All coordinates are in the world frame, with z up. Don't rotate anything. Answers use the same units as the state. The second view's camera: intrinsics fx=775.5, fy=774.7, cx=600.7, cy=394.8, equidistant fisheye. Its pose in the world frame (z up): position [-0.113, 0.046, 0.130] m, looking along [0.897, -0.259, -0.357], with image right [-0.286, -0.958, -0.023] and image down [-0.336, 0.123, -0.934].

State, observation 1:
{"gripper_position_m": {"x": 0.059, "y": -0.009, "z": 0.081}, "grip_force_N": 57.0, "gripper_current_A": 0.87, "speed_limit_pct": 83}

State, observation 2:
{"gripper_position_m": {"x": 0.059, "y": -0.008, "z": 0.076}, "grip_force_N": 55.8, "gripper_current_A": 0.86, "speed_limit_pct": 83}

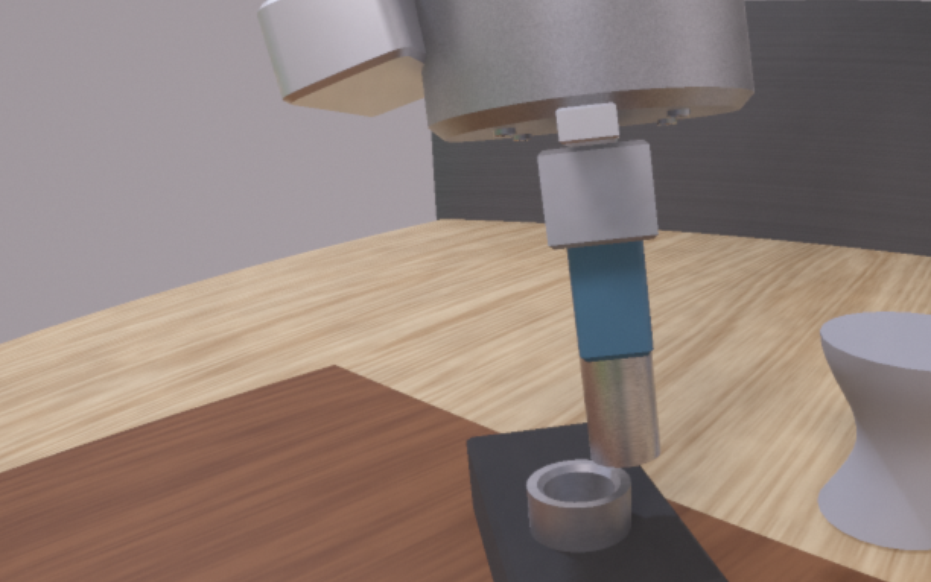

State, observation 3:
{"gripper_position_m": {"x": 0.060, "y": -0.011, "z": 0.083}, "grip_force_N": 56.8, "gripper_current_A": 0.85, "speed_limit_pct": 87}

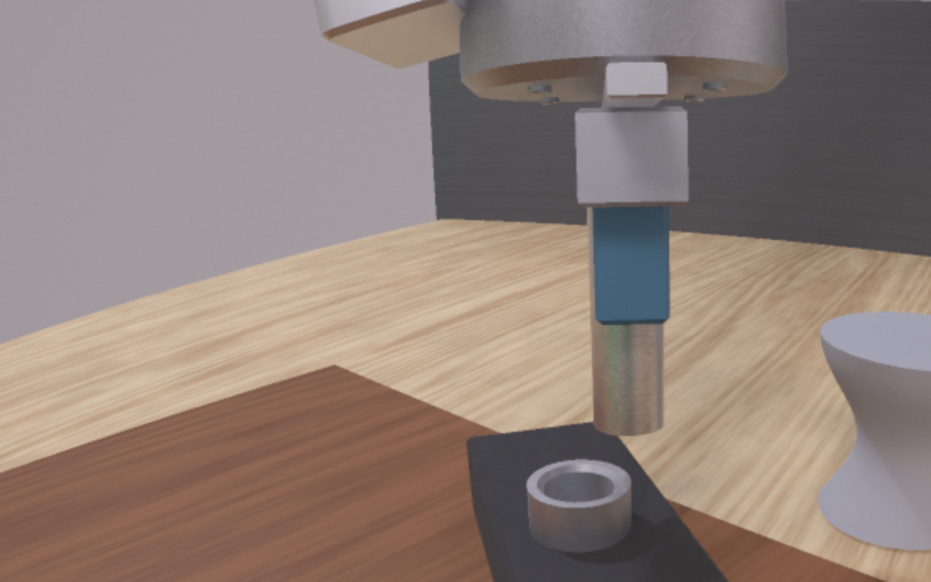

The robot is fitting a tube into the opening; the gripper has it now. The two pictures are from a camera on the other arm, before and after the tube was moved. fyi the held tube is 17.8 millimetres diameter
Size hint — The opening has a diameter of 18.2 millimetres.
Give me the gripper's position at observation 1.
{"x": 0.059, "y": -0.009, "z": 0.081}
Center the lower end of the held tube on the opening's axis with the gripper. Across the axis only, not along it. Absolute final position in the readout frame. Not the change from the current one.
{"x": 0.058, "y": 0.003, "z": 0.083}
